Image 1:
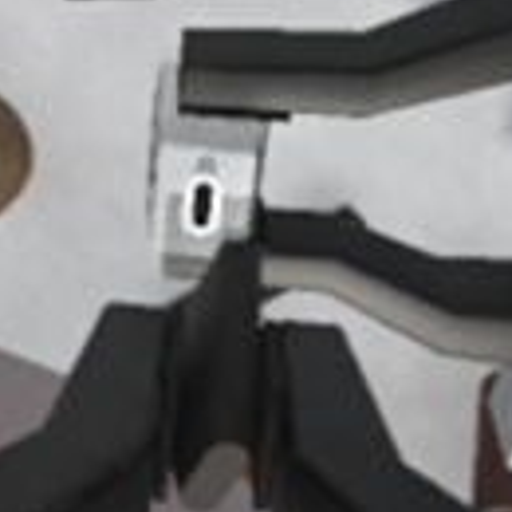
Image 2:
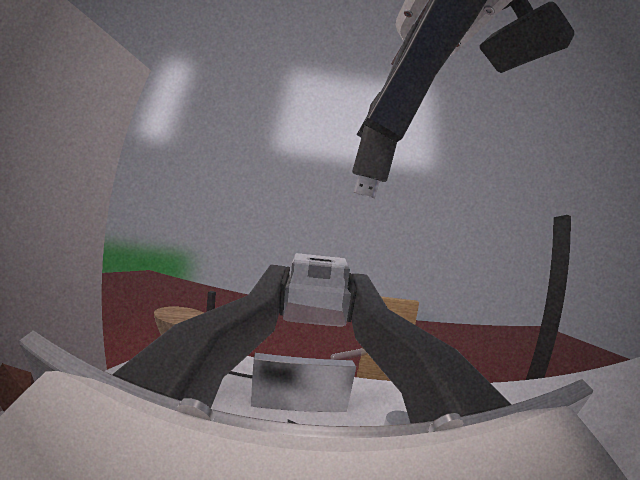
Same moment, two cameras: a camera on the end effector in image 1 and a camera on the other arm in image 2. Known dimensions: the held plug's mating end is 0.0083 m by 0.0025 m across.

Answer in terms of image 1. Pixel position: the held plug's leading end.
(224, 252)

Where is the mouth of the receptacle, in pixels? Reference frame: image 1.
(202, 205)

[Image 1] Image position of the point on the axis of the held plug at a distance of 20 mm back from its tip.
(220, 345)

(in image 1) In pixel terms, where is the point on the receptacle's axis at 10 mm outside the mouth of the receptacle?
(197, 246)

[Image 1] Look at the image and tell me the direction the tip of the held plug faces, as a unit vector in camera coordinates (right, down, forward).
[0.01, -0.48, 0.88]

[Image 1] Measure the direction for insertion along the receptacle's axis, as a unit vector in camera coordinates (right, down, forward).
[0.03, -0.61, 0.79]

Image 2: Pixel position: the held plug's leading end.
(363, 195)

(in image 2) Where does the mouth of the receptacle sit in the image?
(320, 260)

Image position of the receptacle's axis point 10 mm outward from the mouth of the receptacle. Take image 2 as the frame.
(323, 234)

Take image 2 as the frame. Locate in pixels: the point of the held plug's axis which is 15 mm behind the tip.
(374, 157)

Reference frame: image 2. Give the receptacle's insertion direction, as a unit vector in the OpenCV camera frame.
[-0.11, 0.98, 0.17]

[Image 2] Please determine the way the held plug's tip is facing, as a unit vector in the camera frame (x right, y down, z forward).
[-0.27, 0.95, 0.16]

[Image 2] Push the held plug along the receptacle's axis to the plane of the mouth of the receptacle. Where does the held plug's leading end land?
(354, 265)

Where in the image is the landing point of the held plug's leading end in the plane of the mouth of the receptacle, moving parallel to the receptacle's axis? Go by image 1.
(232, 137)

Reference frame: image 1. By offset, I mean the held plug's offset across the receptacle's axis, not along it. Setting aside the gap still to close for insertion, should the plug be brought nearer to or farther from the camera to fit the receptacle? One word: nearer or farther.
farther

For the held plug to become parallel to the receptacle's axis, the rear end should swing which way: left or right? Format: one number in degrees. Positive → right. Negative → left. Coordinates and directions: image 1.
0

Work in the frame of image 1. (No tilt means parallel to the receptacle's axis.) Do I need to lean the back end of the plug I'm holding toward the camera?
No.

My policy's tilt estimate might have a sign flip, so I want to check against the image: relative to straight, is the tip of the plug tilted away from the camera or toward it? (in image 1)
The tip is tilted away from the camera.

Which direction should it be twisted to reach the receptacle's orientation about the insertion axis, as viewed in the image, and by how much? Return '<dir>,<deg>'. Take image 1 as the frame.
counterclockwise,20

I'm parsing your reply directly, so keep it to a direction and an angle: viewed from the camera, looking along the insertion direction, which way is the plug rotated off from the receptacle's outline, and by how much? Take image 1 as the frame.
clockwise 20°

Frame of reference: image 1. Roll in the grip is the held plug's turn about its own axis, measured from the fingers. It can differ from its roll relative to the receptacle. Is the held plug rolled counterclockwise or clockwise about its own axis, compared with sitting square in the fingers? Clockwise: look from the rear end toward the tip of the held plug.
clockwise

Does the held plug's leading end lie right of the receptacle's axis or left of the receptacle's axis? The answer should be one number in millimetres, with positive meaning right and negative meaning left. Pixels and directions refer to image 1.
4

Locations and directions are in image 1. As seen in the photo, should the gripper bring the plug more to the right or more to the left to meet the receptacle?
It should bring it more to the left.

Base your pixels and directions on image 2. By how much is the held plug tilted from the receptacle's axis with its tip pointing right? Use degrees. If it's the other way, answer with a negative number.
-9

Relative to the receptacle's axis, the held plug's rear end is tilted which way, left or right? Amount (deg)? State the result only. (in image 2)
9° right

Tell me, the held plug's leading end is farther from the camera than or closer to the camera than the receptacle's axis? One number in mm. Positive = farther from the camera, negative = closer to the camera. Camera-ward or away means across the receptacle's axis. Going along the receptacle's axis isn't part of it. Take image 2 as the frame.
-2

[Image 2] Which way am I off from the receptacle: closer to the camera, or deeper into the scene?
Closer to the camera.
